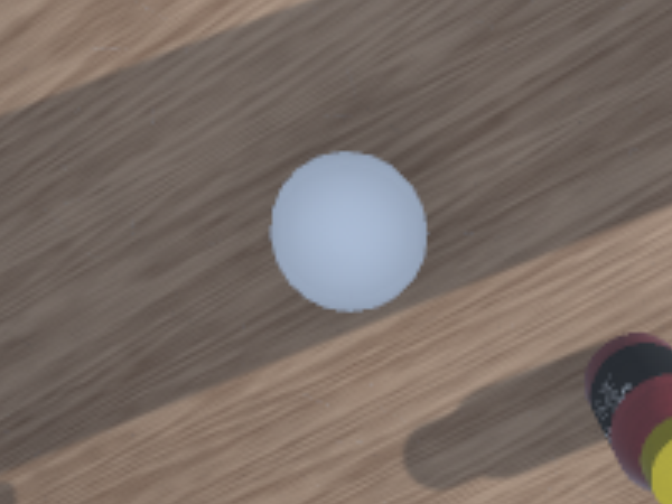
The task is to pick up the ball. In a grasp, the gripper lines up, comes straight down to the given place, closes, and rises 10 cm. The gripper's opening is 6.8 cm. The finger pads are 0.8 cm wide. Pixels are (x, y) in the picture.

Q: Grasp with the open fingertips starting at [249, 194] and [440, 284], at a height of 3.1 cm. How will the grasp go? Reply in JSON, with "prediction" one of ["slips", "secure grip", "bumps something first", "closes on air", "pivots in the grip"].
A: {"prediction": "secure grip"}
